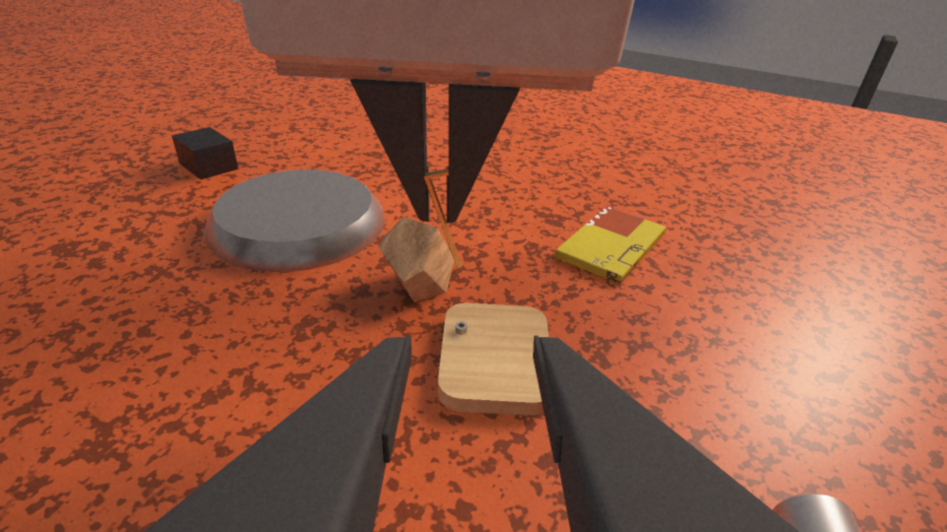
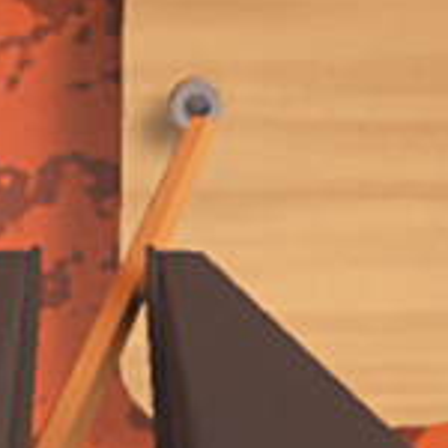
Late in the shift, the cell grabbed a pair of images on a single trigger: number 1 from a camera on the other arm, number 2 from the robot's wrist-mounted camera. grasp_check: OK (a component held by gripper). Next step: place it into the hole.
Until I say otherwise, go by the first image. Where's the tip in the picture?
[459, 266]

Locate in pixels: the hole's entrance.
[461, 325]

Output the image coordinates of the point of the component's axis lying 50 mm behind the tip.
[431, 188]

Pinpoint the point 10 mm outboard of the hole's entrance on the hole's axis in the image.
[462, 310]

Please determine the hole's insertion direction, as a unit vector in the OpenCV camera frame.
[-0.04, 0.82, 0.57]

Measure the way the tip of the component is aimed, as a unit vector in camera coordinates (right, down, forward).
[0.22, 0.67, 0.71]

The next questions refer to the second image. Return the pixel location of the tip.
[201, 128]

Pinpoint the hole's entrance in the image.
[197, 107]

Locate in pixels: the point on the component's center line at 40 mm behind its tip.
[93, 368]

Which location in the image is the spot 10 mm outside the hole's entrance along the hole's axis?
[203, 125]

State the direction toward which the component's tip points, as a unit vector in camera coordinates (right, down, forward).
[0.26, -0.39, 0.88]

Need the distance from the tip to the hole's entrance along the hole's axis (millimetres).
33.8 mm

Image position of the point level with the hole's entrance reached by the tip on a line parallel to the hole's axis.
[178, 65]

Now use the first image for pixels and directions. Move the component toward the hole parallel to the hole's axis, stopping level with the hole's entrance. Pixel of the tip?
[457, 318]

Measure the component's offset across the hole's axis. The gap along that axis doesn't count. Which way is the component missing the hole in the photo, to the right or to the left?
It's missing it to the left.

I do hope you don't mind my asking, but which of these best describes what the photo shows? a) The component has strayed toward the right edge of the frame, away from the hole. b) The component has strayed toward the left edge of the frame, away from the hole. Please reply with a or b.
b

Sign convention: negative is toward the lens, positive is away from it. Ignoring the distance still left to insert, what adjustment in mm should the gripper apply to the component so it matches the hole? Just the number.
-5.3

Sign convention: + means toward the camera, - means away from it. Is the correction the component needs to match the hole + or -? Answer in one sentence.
The correction is +.

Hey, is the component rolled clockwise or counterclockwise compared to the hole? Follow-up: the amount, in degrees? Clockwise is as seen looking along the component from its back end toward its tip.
Can't tell exactly from this view: somewhere between 10° clockwise and 19° counterclockwise. A closer look or another angle would help.

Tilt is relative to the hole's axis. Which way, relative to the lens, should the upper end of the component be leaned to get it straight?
Away from the lens

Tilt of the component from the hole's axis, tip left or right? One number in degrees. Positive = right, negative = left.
15

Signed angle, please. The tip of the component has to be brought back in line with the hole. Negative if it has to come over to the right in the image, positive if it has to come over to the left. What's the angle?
15°
